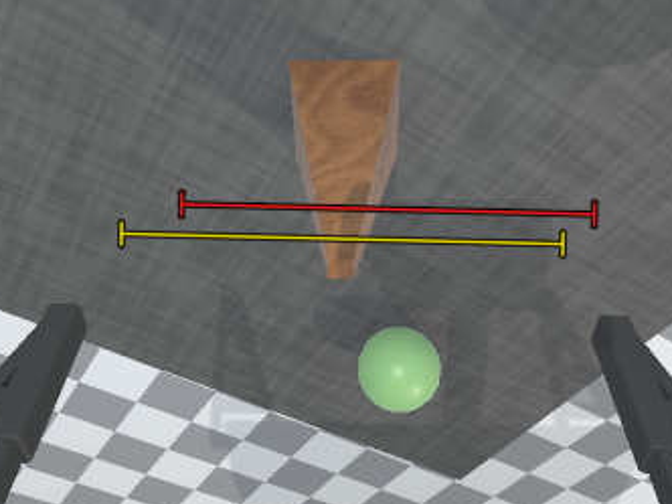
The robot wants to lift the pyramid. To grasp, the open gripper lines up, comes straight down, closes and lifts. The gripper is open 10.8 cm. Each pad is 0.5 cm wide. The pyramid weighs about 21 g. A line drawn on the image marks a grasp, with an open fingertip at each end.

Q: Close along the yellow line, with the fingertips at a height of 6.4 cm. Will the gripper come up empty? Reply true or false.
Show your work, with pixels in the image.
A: Open fingertips: [121, 233] and [562, 243]
Way in: clear.
The fingers overlap it by 1.1 cm from their tips.
Width at the pads: 0.9 cm
Once gripped, the pads press on it about 10° from head-on.
Weight: about 21 g
Center of mass: [344, 147], 0.0 cm horizontally from the middle of where it's gripped
The pads can hold that.
Answer: false
